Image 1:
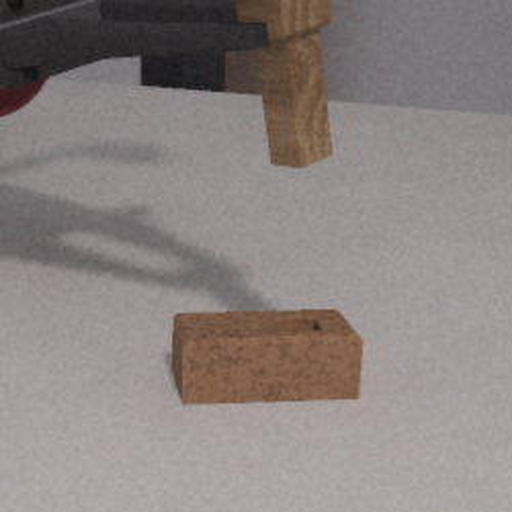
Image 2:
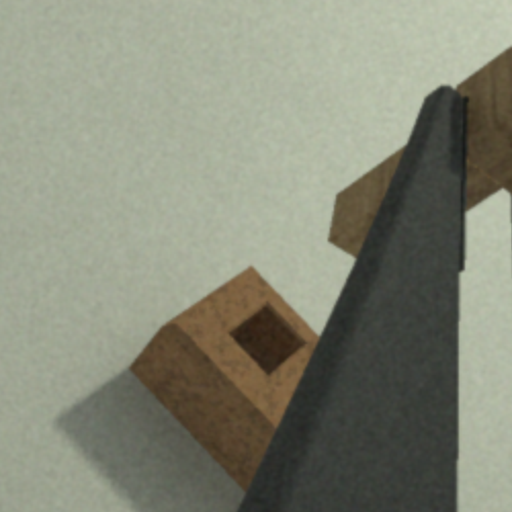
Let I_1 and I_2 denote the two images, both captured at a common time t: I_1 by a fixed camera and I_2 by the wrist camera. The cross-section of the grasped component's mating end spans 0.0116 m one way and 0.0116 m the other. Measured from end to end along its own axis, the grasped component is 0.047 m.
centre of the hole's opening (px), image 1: (297, 324)
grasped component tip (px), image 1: (301, 160)
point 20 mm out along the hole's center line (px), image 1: (300, 252)
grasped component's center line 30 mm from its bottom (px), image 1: (287, 41)
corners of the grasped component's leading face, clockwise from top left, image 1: (270, 164), (302, 151), (332, 155), (301, 168)
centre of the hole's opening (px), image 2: (268, 338)
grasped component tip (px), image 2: (356, 232)
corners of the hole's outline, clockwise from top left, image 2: (229, 332), (266, 303), (305, 343), (269, 374)
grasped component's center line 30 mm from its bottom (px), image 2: (473, 151)
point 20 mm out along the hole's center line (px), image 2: (315, 286)
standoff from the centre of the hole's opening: 43.0 mm
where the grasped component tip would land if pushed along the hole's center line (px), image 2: (247, 352)
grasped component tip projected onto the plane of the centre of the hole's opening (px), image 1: (293, 317)

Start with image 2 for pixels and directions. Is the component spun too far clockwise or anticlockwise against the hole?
anticlockwise

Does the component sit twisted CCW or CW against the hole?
It sits twisted 33° CCW.

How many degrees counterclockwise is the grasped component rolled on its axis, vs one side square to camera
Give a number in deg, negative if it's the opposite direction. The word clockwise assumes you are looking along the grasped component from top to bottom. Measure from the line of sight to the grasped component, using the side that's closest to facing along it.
+34

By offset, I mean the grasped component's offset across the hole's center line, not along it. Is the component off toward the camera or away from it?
toward

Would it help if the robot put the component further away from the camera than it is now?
Yes

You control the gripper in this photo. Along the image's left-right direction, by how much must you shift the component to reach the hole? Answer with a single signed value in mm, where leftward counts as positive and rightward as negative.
-1.2 mm
